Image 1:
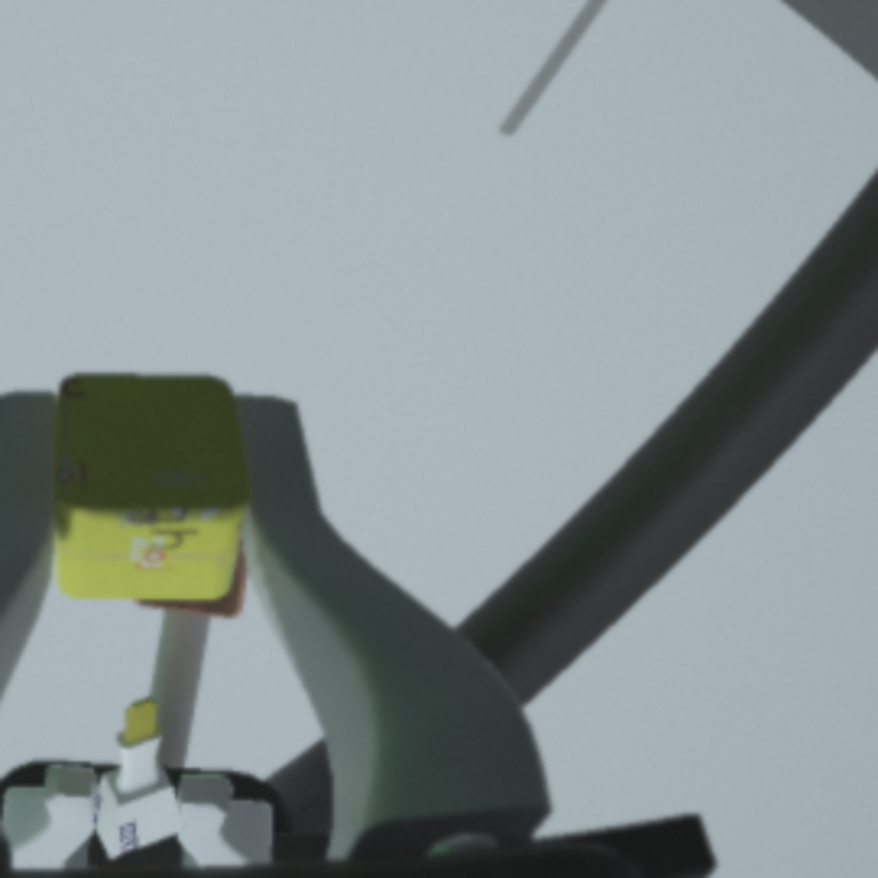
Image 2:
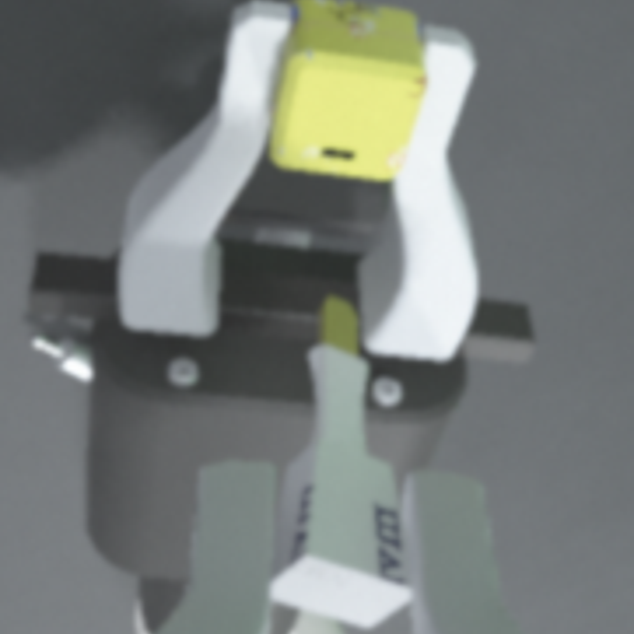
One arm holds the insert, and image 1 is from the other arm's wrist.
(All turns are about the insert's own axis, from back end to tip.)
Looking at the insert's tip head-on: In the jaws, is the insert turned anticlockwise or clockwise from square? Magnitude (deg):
27 deg anticlockwise
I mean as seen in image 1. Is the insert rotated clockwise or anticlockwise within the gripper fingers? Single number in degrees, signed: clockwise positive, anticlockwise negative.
-27
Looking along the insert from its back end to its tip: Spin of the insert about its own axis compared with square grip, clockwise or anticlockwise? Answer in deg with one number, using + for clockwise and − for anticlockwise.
27
